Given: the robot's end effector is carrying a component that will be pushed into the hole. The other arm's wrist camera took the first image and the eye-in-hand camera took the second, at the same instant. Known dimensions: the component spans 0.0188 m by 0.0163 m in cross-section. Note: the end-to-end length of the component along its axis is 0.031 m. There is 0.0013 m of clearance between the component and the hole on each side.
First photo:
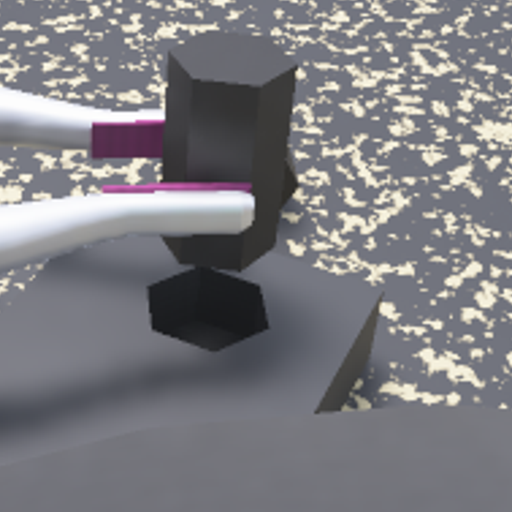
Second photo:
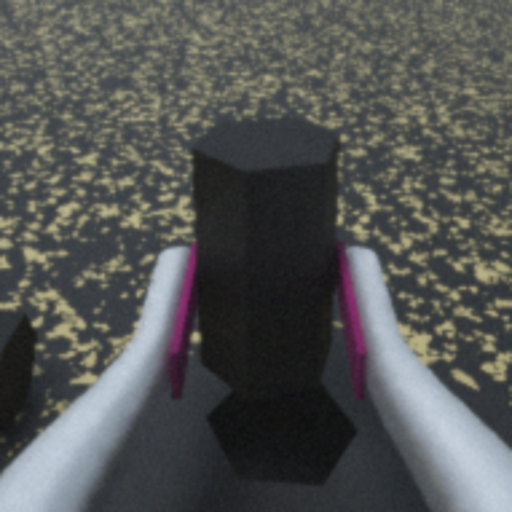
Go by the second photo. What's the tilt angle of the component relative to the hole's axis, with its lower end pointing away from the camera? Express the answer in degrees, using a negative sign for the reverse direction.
-0.2

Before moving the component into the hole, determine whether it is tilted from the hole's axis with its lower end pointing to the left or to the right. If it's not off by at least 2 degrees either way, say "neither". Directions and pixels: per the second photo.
right

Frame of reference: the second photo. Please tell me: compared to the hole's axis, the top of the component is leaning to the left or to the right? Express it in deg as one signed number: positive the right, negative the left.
-3.9

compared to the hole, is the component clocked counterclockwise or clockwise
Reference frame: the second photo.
counterclockwise

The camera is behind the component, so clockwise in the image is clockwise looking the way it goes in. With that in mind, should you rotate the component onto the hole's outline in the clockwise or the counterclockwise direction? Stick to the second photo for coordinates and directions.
Rotate it in the clockwise direction.

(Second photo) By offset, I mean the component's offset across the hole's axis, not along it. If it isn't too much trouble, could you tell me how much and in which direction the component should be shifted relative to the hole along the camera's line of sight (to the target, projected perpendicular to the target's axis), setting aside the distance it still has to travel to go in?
1 mm toward the camera

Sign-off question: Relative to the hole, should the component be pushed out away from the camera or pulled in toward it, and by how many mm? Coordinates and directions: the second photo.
In toward the camera, 1 mm

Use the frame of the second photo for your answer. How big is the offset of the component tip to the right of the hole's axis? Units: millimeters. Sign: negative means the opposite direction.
-3

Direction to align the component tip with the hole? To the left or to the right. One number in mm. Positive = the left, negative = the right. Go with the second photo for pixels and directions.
-3

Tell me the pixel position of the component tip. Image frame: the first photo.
(216, 239)

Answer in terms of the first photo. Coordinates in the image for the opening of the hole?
(207, 307)

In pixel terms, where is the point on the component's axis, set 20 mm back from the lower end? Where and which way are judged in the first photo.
(226, 126)

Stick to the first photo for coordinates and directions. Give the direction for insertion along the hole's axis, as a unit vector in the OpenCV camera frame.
[-0.03, 0.75, 0.66]

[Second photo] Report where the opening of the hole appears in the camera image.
(281, 424)

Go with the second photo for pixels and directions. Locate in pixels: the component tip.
(268, 351)

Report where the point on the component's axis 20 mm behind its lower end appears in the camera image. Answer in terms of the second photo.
(268, 222)

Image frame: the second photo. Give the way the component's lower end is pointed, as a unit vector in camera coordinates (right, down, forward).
[0.00, 0.95, 0.32]

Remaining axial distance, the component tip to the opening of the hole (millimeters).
12 mm

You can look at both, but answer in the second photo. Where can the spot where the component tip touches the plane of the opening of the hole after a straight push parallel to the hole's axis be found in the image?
(262, 417)

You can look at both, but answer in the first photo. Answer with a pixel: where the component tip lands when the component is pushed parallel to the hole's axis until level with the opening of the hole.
(210, 296)

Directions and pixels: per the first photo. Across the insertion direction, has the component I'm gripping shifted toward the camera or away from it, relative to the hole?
It has shifted away from the camera.

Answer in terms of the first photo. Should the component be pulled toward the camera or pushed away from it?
pulled
